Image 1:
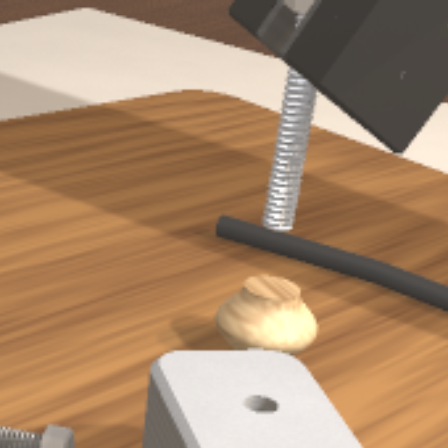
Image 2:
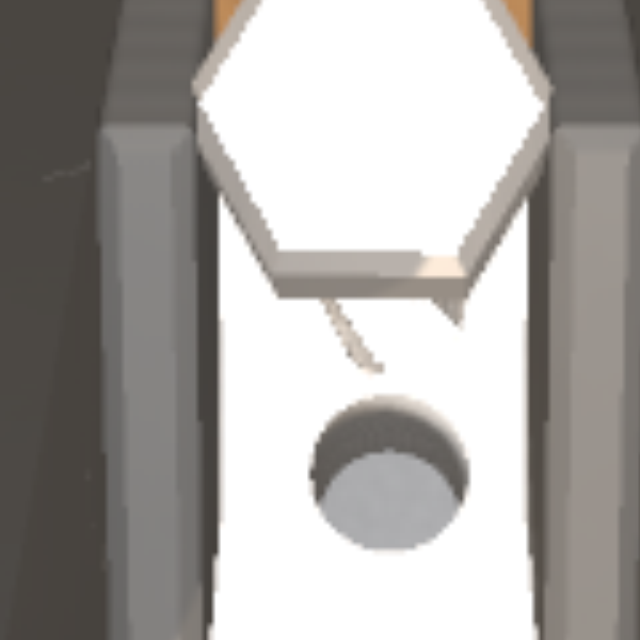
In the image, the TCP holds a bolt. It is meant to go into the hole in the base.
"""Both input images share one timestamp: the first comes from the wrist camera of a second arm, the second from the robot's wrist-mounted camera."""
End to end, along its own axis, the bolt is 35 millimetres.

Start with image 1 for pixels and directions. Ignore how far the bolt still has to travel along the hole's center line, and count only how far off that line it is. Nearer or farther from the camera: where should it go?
farther
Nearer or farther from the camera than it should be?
nearer
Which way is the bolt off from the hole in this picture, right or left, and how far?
Left, 2.1 mm
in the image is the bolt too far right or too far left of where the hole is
too far left
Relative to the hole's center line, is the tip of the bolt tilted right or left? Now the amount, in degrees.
Left, 0.9 degrees
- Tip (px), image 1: (277, 225)
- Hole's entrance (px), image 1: (260, 404)
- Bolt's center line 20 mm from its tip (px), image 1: (301, 87)
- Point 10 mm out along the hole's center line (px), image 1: (269, 350)
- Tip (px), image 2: (388, 301)
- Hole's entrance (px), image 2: (389, 473)
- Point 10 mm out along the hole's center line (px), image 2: (390, 445)
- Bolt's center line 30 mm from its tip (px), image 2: (374, 141)
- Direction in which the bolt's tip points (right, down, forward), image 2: [0.01, 0.16, 0.99]
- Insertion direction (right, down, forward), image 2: [0.00, 0.17, 0.98]
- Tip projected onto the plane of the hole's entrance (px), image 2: (387, 413)
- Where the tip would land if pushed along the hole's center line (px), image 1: (248, 404)
